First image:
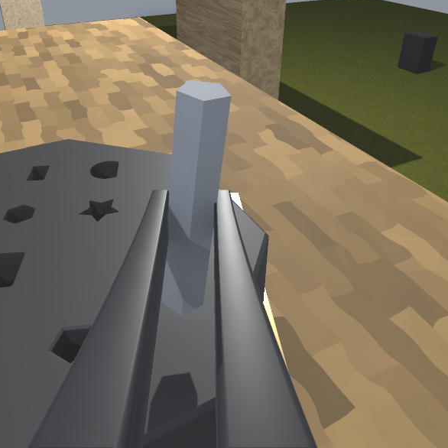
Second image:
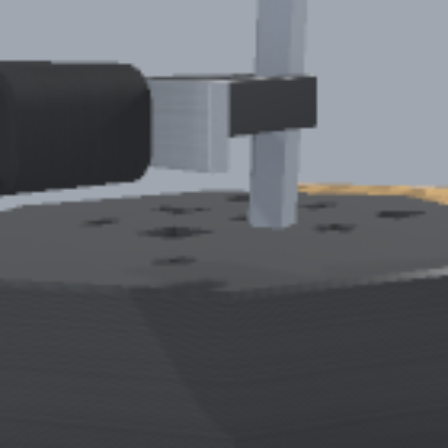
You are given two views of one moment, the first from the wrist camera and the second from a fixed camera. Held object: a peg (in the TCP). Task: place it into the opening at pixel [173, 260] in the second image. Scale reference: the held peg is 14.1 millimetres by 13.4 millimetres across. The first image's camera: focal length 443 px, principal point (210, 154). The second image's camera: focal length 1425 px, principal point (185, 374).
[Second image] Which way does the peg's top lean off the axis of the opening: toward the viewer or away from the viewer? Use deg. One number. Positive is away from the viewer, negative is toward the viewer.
-5
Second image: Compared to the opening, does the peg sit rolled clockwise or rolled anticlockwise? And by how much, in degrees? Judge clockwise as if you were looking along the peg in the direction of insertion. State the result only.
clockwise, 6°
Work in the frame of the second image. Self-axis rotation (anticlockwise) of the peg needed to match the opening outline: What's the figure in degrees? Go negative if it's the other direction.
+6
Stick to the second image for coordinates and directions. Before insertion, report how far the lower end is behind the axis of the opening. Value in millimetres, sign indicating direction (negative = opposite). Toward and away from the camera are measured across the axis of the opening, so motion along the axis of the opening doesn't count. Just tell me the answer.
-25.2
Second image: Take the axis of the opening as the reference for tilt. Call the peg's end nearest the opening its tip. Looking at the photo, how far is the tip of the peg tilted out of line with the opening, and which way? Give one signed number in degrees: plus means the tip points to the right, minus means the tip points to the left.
-3°
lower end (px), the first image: (182, 298)
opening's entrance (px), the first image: (73, 342)
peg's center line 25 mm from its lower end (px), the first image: (188, 242)
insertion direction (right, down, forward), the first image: [0.00, 0.88, 0.48]
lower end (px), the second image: (270, 222)
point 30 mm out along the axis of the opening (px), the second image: (170, 163)
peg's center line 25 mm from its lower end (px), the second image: (274, 137)
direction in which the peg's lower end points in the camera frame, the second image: [-0.03, 0.94, 0.34]
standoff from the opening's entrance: 15.0 mm
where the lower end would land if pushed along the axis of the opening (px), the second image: (270, 273)
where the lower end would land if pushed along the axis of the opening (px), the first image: (183, 328)
